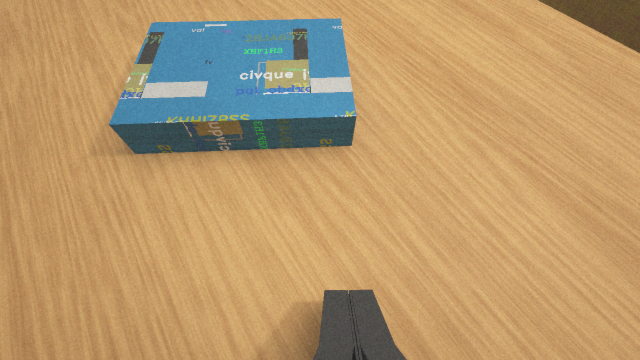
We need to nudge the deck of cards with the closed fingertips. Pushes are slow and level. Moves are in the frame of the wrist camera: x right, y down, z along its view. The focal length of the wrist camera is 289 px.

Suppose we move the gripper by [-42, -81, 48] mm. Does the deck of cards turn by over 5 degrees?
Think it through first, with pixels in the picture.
The push goes from [347, 305] to [251, 94].
In the picture, it goes mostly up.
The center of mass is at [246, 80]. Projected to the push's height, it's at [248, 87].
The push's line passes through the center of mass.
Pushing up, through the center of mass, slides it with almost no turn.
Answer: No.
